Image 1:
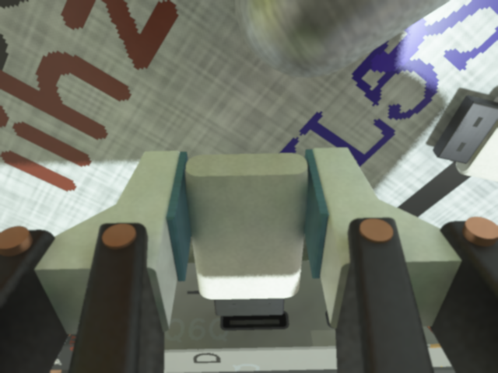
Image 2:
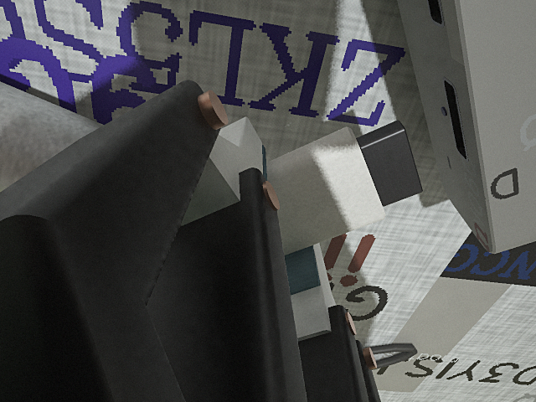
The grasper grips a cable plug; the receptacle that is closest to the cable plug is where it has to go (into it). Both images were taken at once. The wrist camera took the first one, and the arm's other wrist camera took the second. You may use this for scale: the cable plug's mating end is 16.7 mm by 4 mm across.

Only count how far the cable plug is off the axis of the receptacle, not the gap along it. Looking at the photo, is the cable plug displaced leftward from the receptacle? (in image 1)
Yes
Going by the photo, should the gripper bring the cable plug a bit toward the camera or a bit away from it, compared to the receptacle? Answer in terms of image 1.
A bit away from the camera, 4 mm.
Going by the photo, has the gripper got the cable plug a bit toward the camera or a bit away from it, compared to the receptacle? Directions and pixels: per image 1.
A bit toward the camera, 4 mm.
